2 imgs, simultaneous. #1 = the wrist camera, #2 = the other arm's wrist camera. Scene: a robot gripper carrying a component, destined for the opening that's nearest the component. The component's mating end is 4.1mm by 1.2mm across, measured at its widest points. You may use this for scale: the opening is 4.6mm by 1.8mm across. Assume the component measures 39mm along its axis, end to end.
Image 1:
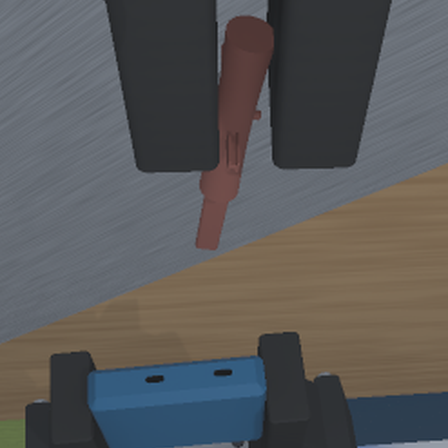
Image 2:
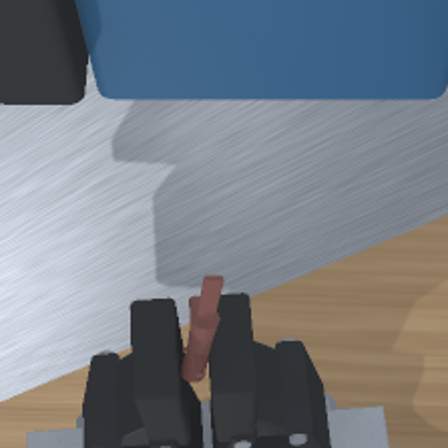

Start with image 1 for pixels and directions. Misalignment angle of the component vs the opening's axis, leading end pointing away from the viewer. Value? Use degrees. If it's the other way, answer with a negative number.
3
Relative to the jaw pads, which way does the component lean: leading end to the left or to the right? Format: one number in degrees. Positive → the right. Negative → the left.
-11
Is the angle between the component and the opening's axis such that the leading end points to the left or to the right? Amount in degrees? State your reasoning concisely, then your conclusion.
Leading end at (206, 246)
30 mm back along its center line: (237, 97)
If it were straight, that would be at (195, 88)
The difference has a component of 42.1 px to the right
At about 7.5 px/mm, that's 42.1 / 7.5 = 5.6 mm
Its rear end leans asin(5.6 / 30) = 11° that way, so its leading end points to the left
Final answer: 11° left
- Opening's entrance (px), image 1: (222, 372)
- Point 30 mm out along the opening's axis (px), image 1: (219, 297)
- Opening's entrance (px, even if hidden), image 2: (181, 77)
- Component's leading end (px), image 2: (214, 277)
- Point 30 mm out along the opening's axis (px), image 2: (198, 222)
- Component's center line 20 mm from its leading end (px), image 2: (202, 332)
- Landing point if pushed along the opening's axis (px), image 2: (196, 81)
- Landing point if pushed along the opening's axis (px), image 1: (215, 376)
